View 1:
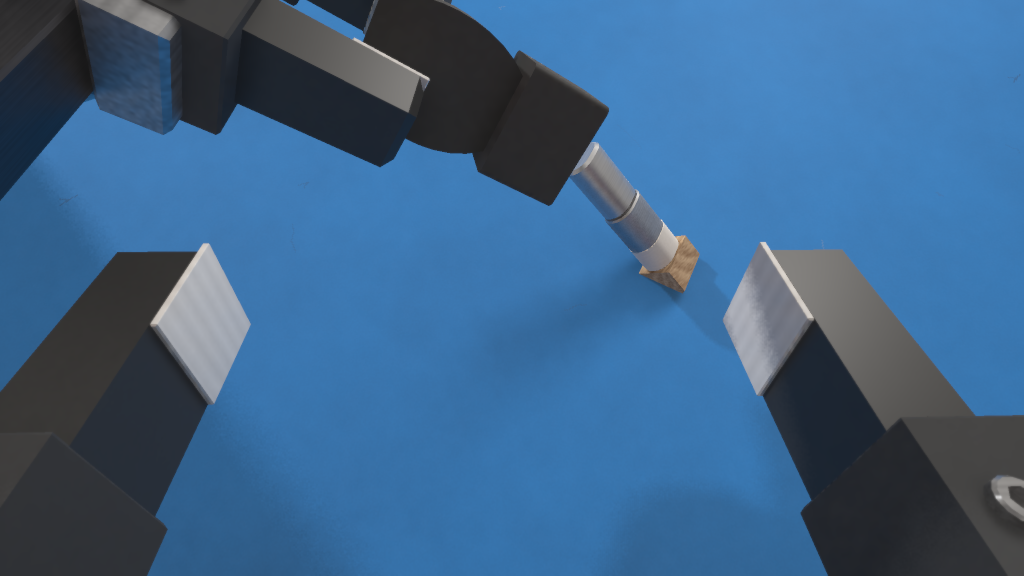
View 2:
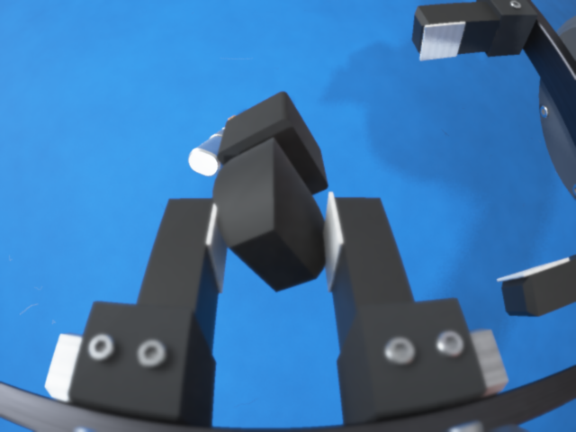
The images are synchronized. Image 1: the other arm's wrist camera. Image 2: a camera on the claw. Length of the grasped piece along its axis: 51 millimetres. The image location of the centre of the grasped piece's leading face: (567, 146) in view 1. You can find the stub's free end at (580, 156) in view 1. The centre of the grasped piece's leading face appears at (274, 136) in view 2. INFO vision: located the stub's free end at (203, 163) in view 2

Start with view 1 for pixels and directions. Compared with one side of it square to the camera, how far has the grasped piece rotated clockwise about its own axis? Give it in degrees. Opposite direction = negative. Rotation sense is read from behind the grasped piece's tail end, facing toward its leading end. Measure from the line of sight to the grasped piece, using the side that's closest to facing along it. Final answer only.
8

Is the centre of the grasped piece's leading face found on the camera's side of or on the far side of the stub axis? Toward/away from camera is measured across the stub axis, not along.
camera's side

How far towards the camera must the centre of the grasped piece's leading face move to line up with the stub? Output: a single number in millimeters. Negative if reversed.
-39.1

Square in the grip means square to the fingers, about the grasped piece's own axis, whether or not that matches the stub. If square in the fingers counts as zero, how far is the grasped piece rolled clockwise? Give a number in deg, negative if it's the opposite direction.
-30

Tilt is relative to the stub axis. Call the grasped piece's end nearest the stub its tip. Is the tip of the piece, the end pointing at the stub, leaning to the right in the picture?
Yes

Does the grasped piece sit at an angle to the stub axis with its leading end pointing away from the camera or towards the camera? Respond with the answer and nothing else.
away

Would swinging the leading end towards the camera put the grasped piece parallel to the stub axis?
yes

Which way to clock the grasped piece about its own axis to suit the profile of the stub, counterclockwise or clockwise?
counterclockwise

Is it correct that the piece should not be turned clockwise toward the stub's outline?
Yes
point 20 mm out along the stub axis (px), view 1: (543, 111)
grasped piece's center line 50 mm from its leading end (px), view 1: (368, 38)
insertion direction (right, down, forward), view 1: [0.65, 0.59, 0.47]
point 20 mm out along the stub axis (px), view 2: (182, 180)
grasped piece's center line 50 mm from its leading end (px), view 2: (275, 262)
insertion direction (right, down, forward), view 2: [0.15, -0.46, 0.88]
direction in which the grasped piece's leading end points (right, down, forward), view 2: [-0.03, -0.69, 0.72]
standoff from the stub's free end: 21.6 mm
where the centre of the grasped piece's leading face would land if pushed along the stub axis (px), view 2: (285, 124)
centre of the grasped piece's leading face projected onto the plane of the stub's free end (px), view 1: (615, 205)
